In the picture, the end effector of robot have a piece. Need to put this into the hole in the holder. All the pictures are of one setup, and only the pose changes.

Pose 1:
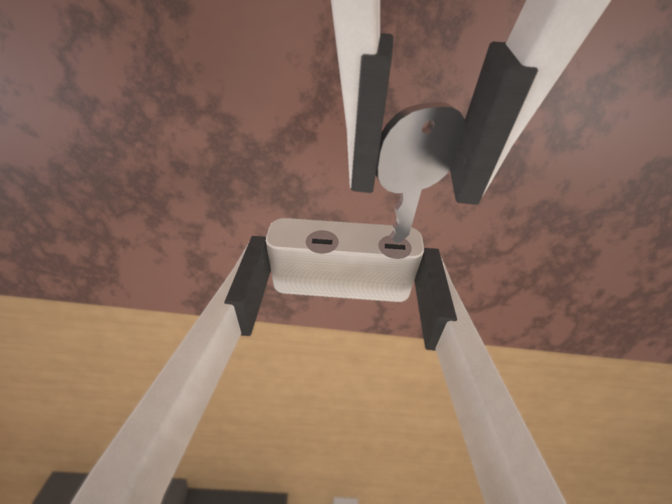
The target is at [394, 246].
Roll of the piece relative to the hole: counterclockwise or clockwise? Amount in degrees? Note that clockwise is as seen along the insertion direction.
Counterclockwise, 22.1°
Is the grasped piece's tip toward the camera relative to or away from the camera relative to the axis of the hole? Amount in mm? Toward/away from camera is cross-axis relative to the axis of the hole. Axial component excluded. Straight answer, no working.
Toward, 3.0 mm
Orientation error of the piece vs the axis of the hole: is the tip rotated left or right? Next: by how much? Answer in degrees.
Left, 0.2°

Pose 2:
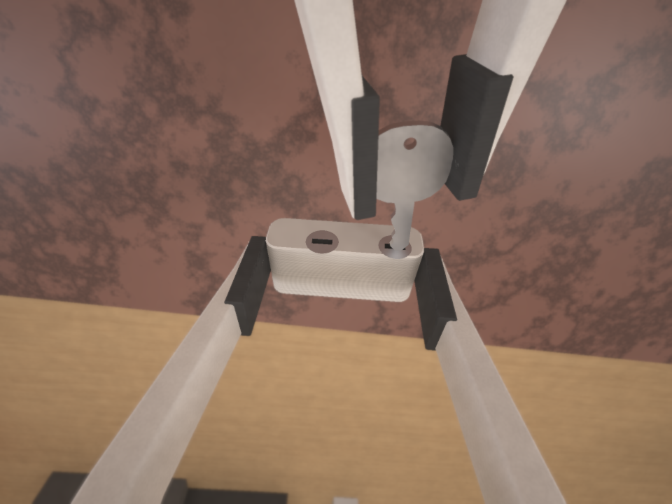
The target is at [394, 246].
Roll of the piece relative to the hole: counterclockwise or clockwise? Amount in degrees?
Counterclockwise, 4.4°
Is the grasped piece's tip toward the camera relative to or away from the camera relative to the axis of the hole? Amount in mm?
Toward, 1.1 mm
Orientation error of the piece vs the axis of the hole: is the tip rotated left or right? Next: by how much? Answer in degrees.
Right, 5.3°

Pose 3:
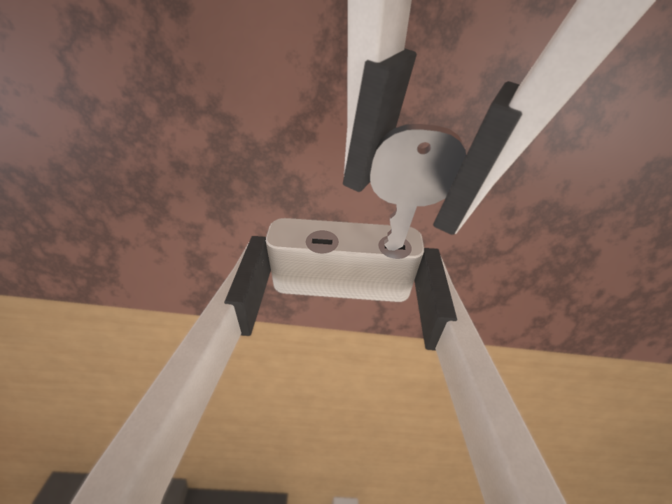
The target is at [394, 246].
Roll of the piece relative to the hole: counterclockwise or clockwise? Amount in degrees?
Clockwise, 0.5°
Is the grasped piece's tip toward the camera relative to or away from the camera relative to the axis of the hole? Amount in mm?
Toward, 3.1 mm
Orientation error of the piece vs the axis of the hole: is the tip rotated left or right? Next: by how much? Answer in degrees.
Left, 3.2°

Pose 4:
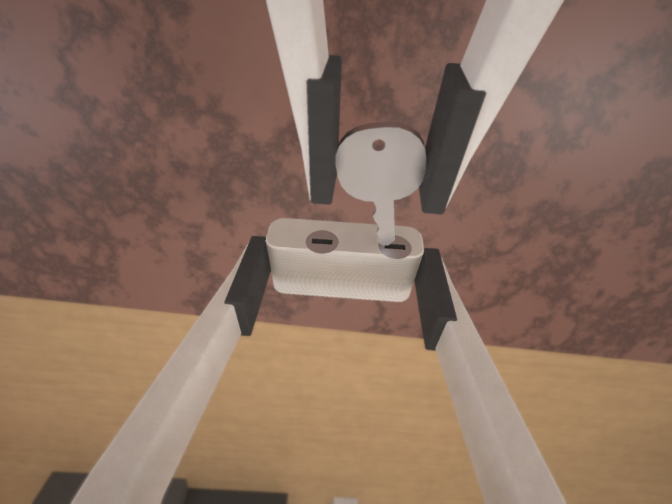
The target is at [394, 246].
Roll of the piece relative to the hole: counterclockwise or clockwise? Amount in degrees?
Clockwise, 1.8°
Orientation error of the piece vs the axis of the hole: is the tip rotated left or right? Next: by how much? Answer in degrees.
Right, 9.4°

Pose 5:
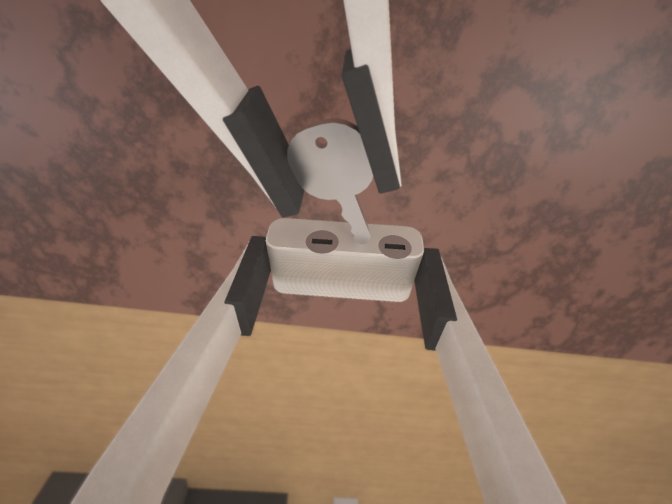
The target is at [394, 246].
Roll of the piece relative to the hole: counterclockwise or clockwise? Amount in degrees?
Clockwise, 3.8°
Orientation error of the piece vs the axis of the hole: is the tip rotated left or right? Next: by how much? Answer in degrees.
Right, 21.6°

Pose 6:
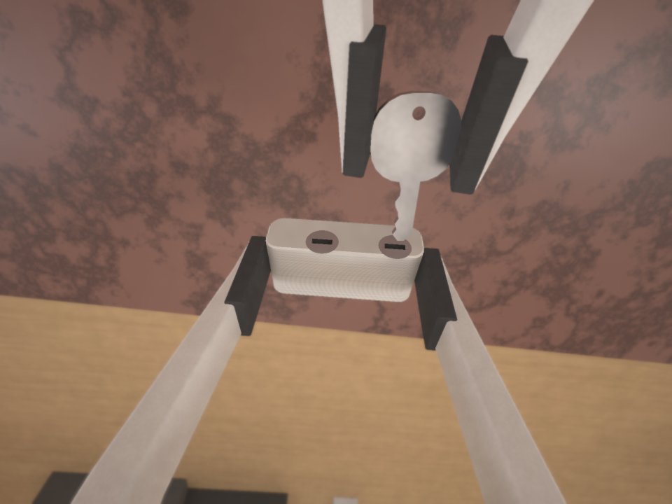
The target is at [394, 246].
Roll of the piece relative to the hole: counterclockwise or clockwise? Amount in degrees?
Counterclockwise, 4.4°
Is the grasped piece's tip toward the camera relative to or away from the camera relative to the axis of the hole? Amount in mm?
Toward, 2.6 mm
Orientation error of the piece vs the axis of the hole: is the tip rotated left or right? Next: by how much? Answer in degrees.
Right, 4.7°
